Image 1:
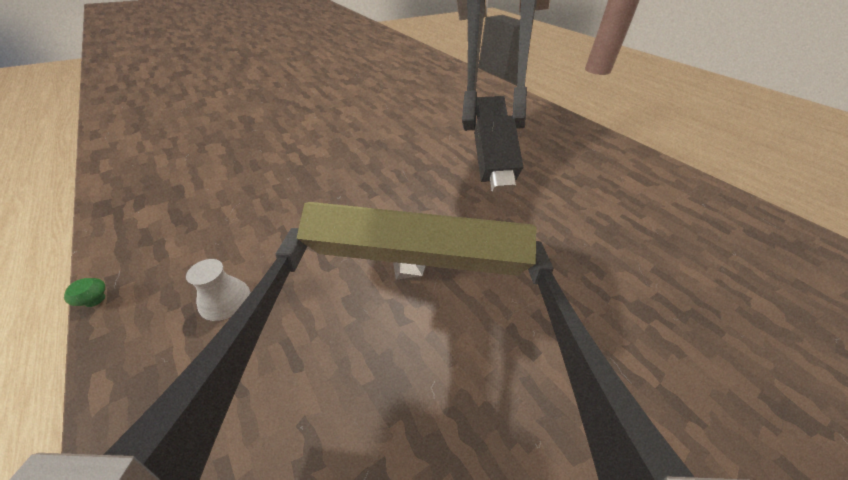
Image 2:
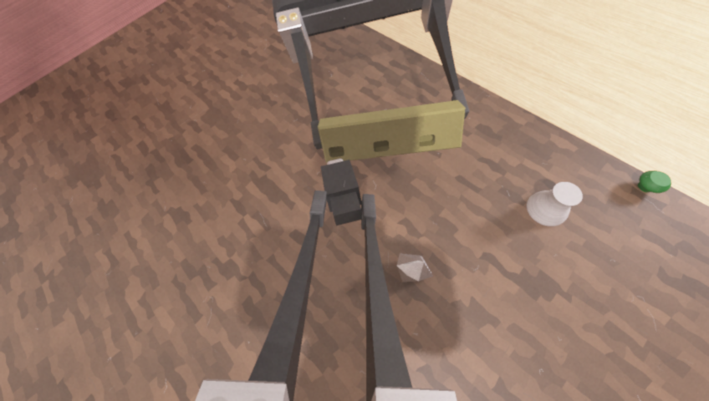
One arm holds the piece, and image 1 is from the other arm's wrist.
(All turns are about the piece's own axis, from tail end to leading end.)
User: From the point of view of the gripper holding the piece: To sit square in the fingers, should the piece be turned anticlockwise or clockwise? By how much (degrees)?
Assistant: clockwise, 14°
